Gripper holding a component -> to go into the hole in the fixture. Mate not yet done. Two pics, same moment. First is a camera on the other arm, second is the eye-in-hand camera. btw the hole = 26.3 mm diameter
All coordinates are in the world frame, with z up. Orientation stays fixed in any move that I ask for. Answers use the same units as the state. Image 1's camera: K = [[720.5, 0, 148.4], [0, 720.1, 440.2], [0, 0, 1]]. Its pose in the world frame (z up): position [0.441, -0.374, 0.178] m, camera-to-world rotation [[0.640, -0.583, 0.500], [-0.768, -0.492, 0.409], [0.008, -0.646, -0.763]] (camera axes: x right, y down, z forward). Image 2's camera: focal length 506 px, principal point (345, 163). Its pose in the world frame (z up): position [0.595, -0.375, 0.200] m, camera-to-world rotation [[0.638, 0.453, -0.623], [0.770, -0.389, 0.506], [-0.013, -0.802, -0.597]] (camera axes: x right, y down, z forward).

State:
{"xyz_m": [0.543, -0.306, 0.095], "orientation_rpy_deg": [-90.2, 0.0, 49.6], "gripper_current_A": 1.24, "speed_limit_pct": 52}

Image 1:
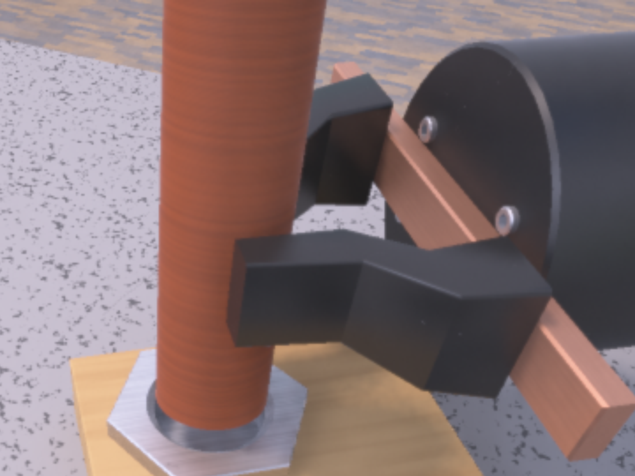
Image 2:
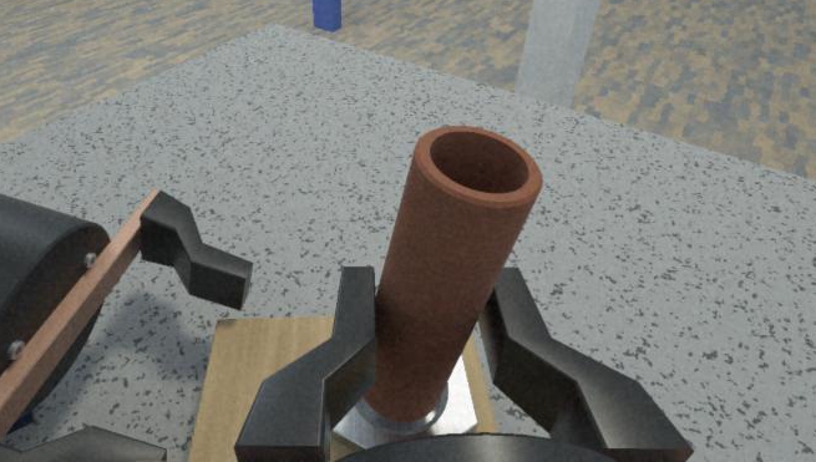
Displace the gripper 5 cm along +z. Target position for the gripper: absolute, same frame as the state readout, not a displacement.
[0.543, -0.306, 0.145]
